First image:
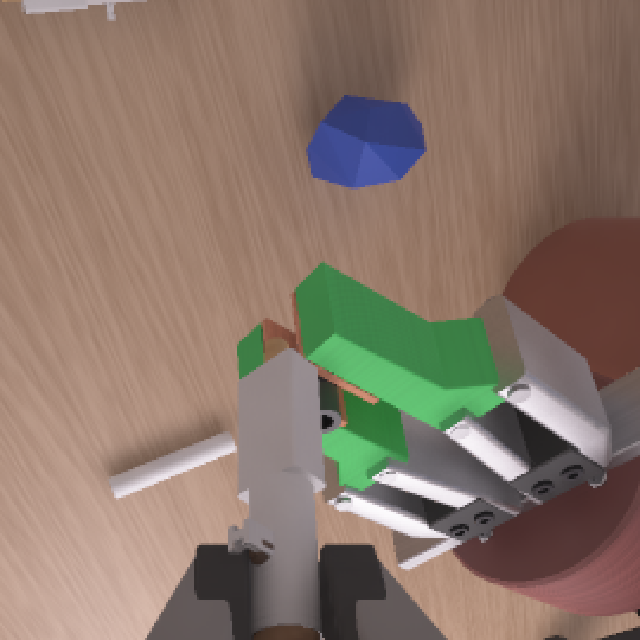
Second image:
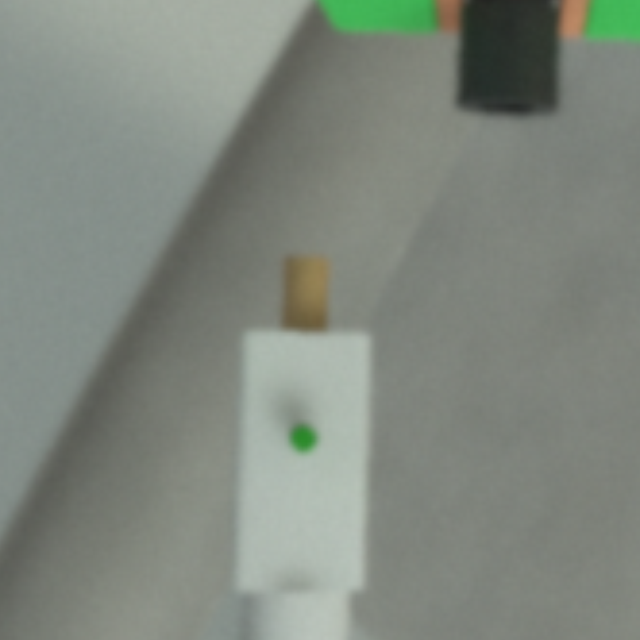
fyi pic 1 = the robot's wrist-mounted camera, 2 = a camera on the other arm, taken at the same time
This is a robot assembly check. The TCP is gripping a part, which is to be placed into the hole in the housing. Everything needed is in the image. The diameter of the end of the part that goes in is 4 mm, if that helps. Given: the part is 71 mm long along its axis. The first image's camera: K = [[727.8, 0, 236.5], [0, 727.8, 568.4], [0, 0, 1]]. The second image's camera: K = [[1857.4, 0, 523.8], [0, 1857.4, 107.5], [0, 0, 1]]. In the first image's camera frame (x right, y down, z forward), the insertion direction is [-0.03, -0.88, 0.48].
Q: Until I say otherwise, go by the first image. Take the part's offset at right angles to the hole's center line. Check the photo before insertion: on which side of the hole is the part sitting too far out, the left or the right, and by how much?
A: The left, 7 mm
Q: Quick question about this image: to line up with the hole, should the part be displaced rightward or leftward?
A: It should be displaced rightward.
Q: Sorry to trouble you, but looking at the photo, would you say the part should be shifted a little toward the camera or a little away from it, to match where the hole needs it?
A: away
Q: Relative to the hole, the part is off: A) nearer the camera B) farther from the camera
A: A
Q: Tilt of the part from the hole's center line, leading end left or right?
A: Right
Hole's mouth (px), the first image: (322, 422)
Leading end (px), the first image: (276, 346)
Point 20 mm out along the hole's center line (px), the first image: (331, 504)
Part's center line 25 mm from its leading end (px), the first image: (280, 473)
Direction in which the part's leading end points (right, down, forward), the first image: [0.00, -0.88, 0.47]
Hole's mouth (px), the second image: (506, 108)
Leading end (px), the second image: (306, 257)
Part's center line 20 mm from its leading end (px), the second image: (298, 489)
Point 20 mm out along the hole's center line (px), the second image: (495, 381)
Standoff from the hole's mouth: 1.0 cm
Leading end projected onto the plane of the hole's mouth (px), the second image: (312, 150)
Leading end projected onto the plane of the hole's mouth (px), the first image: (273, 304)
